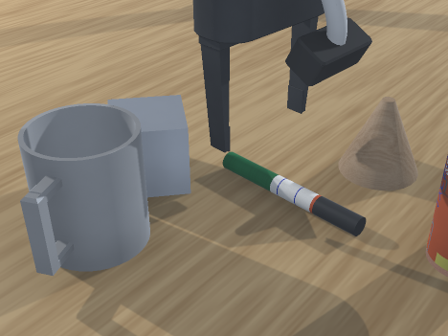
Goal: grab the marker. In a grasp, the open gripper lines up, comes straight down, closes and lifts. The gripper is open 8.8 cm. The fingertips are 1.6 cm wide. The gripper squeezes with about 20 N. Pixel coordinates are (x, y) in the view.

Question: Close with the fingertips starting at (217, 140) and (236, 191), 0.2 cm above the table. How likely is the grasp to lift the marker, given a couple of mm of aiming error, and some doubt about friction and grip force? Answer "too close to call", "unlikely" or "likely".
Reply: unlikely
